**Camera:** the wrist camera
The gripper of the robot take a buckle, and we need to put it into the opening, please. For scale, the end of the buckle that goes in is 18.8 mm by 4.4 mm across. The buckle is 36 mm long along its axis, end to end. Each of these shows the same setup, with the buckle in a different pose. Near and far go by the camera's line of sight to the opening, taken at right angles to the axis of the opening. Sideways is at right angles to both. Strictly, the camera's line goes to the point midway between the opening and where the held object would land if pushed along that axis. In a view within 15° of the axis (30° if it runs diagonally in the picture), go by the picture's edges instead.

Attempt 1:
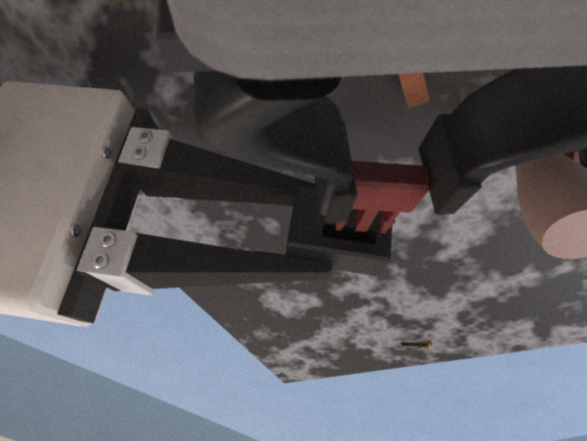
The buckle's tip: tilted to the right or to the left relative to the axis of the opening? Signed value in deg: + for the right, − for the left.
0

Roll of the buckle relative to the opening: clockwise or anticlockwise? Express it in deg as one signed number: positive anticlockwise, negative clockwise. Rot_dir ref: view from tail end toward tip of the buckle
5

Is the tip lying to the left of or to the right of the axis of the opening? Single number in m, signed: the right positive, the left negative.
0.002
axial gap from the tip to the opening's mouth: 0.008 m

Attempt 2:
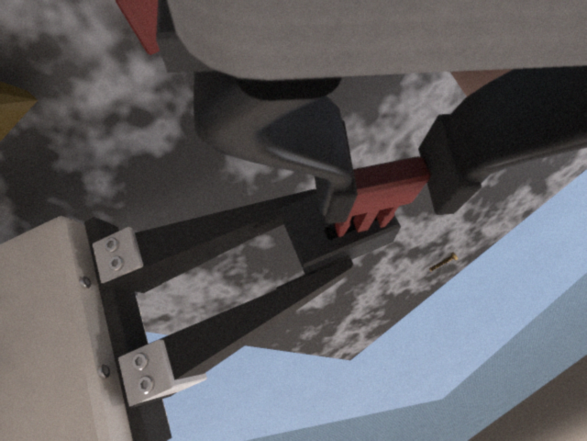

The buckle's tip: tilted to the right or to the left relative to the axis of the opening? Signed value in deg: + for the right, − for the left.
-7

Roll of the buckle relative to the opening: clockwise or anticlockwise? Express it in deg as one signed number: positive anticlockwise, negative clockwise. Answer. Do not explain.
-8

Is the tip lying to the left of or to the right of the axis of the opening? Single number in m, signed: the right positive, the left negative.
0.003
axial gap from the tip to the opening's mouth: 0.004 m

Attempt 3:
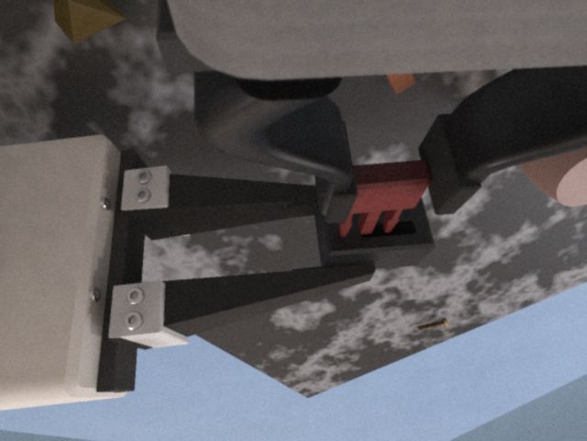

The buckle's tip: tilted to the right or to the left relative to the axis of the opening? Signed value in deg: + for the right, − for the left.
2

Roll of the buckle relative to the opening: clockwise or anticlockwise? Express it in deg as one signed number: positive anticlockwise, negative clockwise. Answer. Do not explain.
0

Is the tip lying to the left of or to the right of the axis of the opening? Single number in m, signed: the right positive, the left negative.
-0.007
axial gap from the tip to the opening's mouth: 0.002 m

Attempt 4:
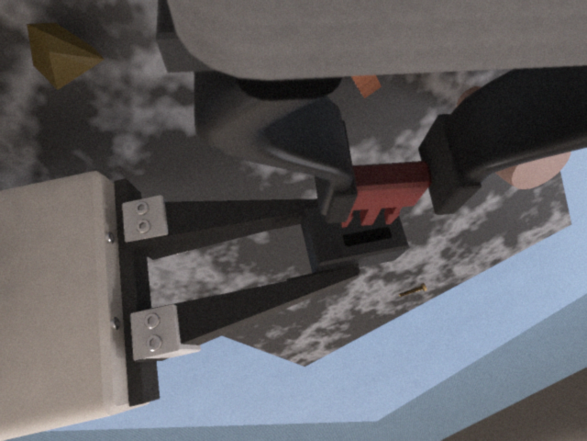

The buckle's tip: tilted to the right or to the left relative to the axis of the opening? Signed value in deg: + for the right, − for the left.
4

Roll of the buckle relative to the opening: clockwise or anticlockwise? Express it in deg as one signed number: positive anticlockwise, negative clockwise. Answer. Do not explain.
-8

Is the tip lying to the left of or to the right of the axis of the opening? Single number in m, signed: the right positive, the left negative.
-0.006
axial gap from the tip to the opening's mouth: 0.021 m

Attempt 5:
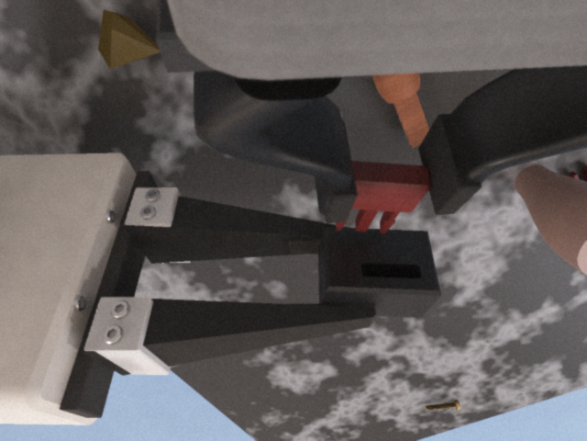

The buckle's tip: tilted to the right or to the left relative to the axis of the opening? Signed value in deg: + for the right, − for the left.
-5

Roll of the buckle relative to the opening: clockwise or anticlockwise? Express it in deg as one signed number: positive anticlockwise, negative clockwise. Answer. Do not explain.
-2

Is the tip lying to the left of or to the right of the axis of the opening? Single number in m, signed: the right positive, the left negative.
-0.015
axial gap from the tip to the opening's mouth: 0.004 m

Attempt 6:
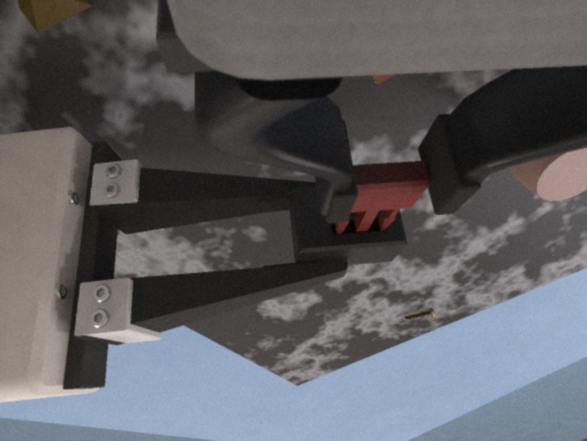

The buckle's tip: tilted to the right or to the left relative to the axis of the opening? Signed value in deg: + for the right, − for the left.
0

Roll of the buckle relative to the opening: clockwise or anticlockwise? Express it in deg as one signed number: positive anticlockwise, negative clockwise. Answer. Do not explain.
0

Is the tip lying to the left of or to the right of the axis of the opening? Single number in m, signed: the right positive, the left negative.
0.000
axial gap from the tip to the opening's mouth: 0.000 m

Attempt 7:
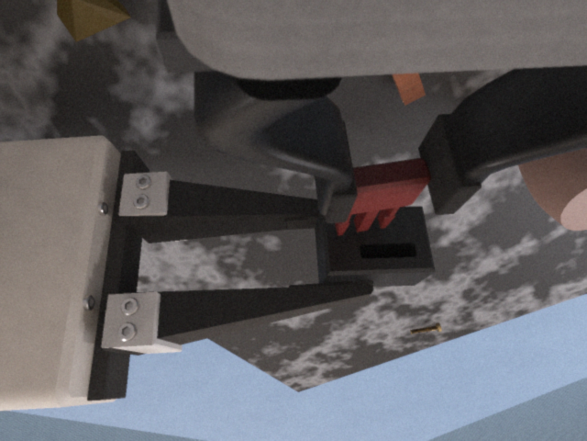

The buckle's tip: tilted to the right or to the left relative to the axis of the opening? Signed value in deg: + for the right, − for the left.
1

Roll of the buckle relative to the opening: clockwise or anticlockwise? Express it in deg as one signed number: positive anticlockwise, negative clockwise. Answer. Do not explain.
8

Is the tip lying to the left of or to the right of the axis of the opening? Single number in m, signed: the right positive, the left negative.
-0.010
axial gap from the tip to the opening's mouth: 0.003 m

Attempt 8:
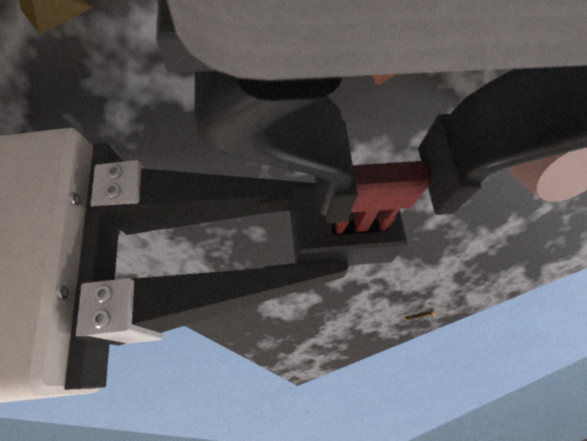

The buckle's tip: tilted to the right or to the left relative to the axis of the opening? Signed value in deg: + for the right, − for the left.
0

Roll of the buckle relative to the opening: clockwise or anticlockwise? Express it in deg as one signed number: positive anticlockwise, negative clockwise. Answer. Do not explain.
0

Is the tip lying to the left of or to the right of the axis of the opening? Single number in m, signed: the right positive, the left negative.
0.000
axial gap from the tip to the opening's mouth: 0.001 m
